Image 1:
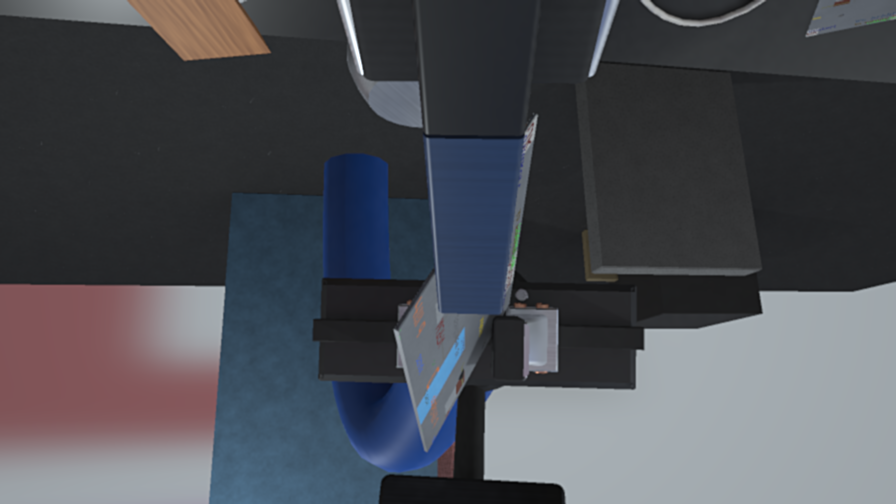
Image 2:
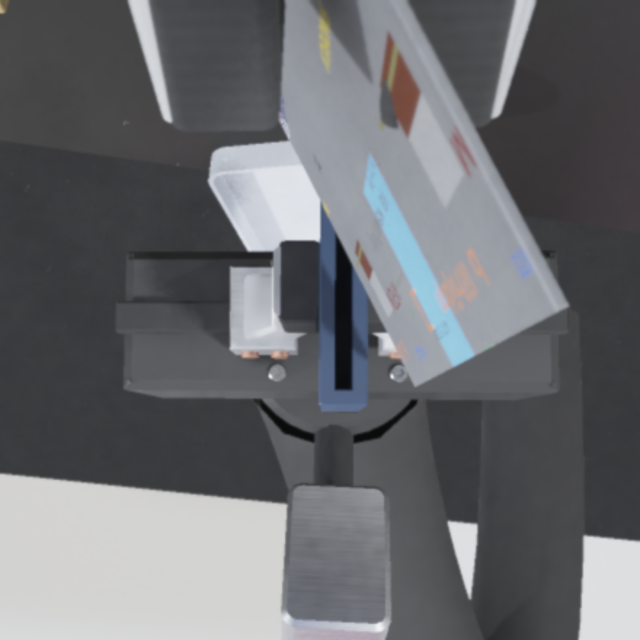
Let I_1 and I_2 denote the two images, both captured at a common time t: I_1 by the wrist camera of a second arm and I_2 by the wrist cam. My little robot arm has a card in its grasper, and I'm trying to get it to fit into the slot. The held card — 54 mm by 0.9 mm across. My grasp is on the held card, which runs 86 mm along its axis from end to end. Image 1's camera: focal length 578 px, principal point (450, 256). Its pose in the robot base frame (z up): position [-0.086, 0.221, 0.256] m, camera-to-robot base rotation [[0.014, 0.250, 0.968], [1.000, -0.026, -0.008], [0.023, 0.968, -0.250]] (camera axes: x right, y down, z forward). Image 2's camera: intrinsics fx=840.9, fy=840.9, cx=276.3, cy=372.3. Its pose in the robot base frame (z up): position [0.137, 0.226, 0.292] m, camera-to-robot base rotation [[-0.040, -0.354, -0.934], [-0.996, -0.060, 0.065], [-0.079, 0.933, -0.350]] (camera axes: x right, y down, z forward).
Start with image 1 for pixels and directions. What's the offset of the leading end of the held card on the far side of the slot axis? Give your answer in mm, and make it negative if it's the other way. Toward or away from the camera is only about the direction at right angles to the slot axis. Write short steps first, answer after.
Image 1: tip at (473, 209), slot at (473, 146)
Image 2: tip at (343, 241), slot at (344, 236)
Let g be the gap along the axis, d the offset away from image 1's camera, and s the offset to the right in image 1
s ≈ 0.3 mm
In image 1 it looks 11.2 mm out along the axis: 0.67 g - 0.74 d = 11.2
In image 2 it looks -0.9 mm out along the axis: 0.23 g + 0.97 d - 0.07 s = -0.9
Solving: g = 12.5 mm, d = -3.9 mm
Answer: -3.9
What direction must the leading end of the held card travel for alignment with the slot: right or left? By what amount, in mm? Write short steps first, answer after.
Tip at (473, 209), slot at (473, 146)
Gap along the axis ≈ 12.5 mm
Pushed straight in, it lands at (474, 164)
Its miss has a component of 1.7 px right
Scale that way ≈ 6.08 px/mm
Offset = 1.7 / 6.08 = 0.3 mm
Answer: 0.3 mm left
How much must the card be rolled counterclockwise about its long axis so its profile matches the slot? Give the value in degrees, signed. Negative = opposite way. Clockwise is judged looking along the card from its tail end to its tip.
-27
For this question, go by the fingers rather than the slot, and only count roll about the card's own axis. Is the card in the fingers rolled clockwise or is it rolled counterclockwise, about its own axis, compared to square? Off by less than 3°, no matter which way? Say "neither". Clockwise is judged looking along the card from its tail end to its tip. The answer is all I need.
counterclockwise
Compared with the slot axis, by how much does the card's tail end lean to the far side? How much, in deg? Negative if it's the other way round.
0
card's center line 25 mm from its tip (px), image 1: (472, 276)
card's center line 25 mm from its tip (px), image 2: (347, 199)
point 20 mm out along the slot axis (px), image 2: (346, 206)
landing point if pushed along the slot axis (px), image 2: (342, 256)
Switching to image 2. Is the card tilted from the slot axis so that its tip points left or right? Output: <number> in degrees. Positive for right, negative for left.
0
